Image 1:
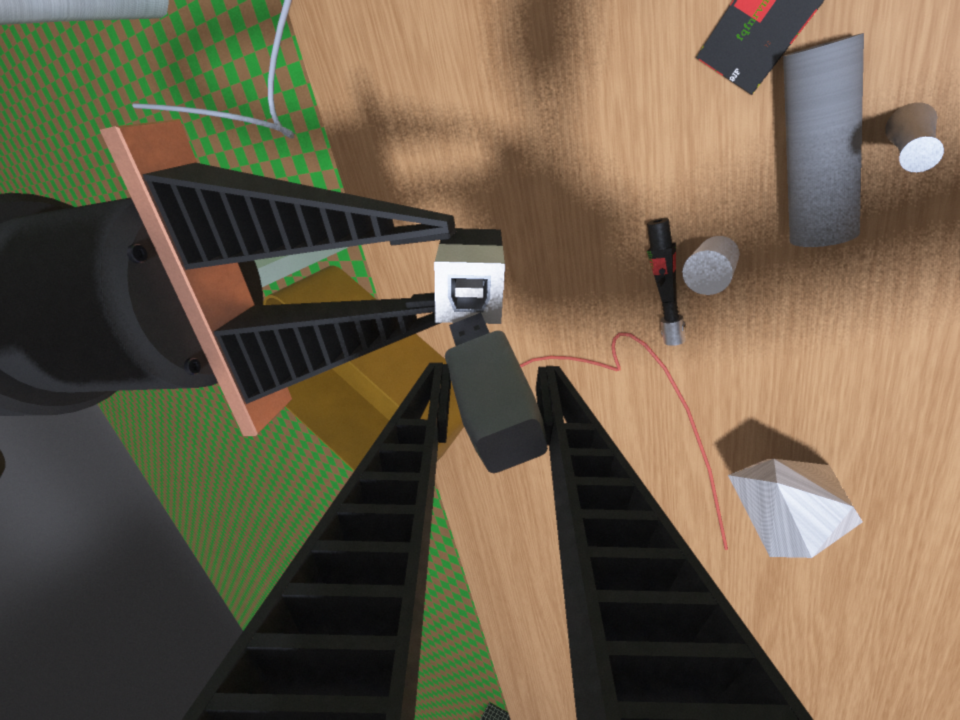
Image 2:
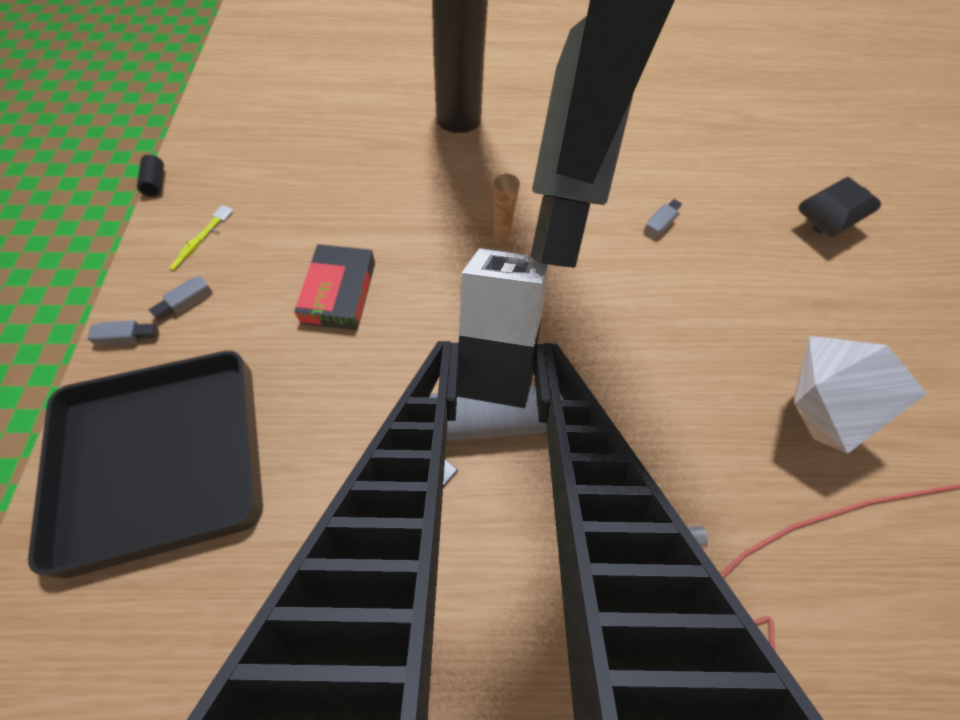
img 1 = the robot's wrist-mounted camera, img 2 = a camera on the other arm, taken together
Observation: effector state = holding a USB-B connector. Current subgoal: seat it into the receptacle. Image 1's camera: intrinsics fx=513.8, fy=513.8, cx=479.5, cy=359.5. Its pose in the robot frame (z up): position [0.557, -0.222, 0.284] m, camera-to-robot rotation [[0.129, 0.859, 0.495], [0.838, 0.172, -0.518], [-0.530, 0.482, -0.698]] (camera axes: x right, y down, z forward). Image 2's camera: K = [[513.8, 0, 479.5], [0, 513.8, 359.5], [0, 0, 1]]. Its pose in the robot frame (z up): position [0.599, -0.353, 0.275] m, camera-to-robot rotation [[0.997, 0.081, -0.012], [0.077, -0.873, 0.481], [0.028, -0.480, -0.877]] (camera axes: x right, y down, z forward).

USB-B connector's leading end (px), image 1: [469, 330]
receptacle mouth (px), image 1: [469, 293]
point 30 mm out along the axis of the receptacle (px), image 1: [465, 358]
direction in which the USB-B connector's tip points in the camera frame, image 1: [-0.20, -0.55, 0.81]
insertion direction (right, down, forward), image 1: [0.01, -0.50, 0.87]
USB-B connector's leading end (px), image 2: [553, 263]
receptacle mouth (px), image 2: [508, 264]
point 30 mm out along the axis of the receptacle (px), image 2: [524, 93]
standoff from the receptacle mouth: 1 mm
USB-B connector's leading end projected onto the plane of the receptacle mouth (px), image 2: [552, 270]
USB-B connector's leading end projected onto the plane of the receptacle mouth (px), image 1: [469, 327]

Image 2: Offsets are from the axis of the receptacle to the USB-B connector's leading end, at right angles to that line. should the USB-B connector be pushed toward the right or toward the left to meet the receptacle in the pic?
toward the left

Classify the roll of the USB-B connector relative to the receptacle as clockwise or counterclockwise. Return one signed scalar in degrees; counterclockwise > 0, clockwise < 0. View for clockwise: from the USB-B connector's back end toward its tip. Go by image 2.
20

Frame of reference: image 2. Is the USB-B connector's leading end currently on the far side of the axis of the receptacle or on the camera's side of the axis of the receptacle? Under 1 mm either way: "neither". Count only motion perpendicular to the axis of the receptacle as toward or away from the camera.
neither

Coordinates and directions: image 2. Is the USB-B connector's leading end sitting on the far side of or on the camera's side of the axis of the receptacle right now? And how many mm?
0 mm

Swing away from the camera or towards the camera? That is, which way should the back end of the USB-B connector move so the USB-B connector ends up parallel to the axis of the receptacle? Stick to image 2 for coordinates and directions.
towards

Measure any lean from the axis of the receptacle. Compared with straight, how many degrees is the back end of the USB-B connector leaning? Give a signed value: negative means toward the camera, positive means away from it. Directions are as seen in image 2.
+12°

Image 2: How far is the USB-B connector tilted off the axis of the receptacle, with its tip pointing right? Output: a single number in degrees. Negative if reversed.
-5

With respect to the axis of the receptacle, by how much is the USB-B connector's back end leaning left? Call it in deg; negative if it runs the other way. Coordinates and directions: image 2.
-5

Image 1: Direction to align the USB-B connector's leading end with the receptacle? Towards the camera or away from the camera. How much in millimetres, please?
9 mm towards
